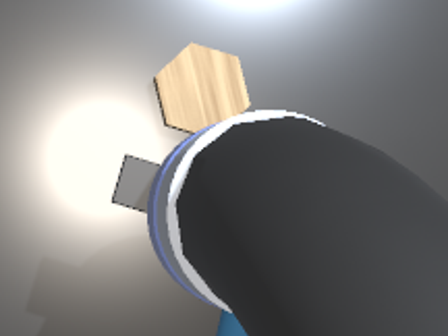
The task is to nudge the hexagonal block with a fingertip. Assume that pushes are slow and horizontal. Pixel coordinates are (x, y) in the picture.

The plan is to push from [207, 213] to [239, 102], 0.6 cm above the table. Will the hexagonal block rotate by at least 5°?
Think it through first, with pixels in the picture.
In the picture, it goes mostly up.
The center of mass is at [201, 91].
The push's line passes right of the center of mass.
Pushing up, right of the center of mass, turns it counterclockwise.
Answer: Yes
